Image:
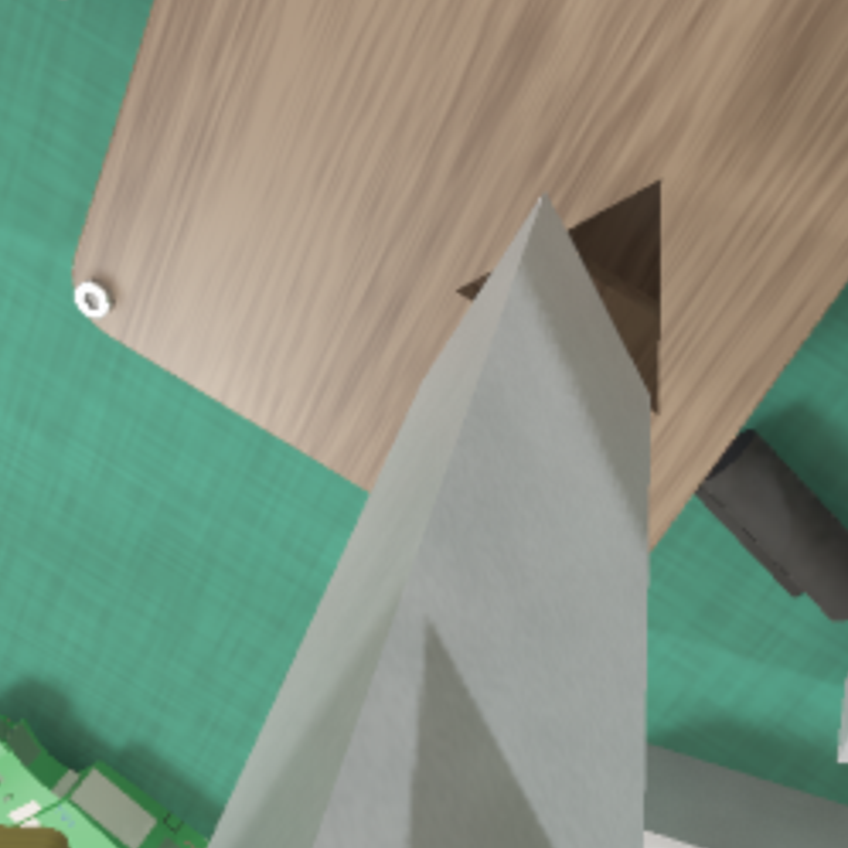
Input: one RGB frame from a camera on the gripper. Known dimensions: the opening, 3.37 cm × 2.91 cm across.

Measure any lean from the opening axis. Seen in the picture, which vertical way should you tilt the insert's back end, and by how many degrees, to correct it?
Down, 4°

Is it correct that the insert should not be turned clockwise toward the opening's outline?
No

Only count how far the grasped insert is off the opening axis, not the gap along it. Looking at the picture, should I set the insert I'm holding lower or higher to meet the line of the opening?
lower

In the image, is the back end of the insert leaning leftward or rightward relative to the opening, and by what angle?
Rightward, 10°
